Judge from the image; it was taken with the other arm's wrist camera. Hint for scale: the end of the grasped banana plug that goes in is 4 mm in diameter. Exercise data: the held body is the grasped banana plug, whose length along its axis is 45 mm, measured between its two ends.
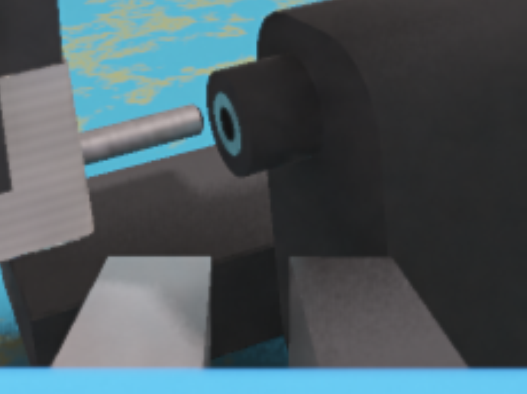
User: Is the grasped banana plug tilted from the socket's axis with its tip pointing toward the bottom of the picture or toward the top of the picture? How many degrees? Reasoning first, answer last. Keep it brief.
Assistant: Tip at [200, 118]
10 mm back along its center line: [124, 138]
If it were straight, that would be at [124, 138]
The difference has a component of 0.0 px toward the top of the picture
At about 8.25 px/mm, that's 0.0 / 8.25 = 0.0 mm
Its tail end leans asin(0.0 / 10) = 0° that way
Answer: 0 deg
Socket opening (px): [227, 124]
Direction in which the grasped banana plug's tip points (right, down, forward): [0.90, -0.20, 0.39]
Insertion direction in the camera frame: [0.90, -0.20, 0.39]
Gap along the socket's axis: 2.8 mm
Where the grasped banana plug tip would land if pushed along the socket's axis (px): [220, 112]
